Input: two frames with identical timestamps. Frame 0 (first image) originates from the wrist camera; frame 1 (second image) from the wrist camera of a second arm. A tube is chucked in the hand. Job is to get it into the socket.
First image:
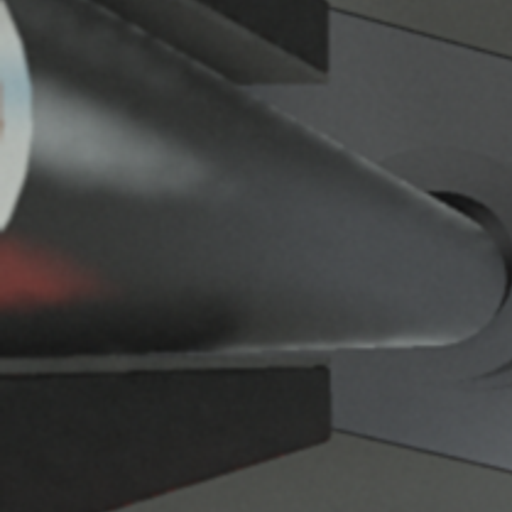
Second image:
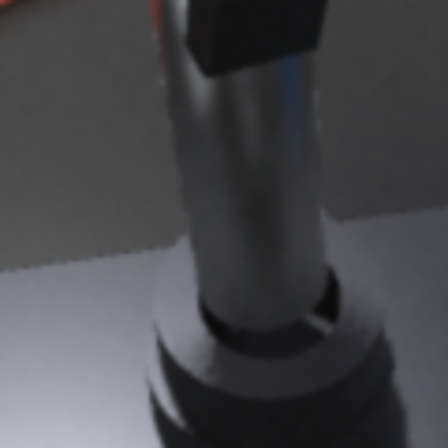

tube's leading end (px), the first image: (435, 277)
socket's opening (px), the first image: (441, 264)
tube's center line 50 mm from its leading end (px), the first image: (275, 237)
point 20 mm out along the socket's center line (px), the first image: (388, 247)
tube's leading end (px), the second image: (262, 274)
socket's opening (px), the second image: (269, 297)
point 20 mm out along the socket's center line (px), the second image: (268, 214)
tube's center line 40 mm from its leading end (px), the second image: (241, 94)
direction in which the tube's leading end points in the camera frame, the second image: [0.08, 0.62, 0.78]
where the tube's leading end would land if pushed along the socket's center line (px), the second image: (262, 286)
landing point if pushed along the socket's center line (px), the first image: (442, 279)
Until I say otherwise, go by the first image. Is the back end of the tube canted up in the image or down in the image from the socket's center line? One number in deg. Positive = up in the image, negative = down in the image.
0
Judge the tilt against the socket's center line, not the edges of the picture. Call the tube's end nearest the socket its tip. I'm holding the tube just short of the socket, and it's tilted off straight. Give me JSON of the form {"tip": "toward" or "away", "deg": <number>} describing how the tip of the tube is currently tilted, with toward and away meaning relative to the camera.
{"tip": "away", "deg": 3}
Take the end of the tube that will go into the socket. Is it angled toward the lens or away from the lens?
Away from the lens
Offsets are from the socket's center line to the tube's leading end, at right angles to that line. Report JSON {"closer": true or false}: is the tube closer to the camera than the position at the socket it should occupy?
{"closer": true}
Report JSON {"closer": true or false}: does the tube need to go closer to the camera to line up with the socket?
{"closer": false}
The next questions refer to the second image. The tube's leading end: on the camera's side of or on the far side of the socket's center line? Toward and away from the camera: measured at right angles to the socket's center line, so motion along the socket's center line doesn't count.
far side
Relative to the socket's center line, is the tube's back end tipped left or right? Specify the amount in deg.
left, 3 degrees
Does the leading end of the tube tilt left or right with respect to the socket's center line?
right
